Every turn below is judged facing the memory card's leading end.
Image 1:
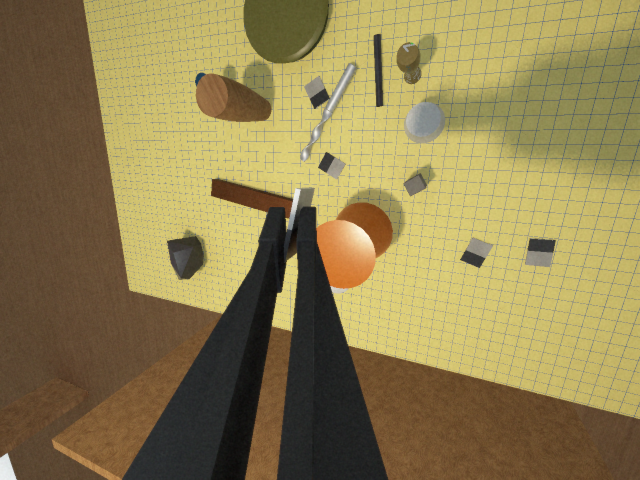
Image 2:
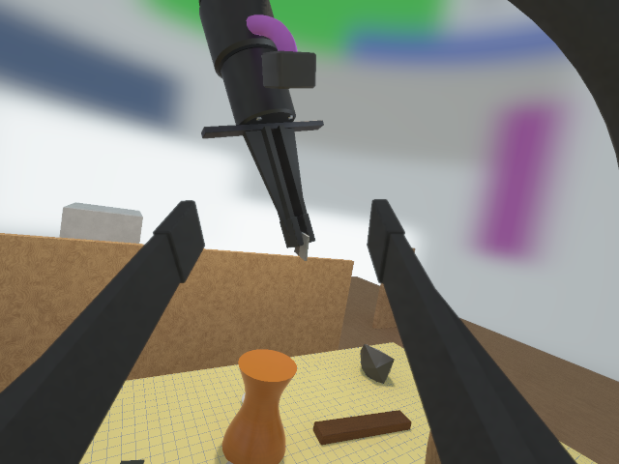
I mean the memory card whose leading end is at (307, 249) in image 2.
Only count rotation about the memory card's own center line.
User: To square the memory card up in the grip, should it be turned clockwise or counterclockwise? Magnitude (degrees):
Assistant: 14 degrees counterclockwise
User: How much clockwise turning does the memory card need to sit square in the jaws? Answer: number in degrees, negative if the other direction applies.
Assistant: -14
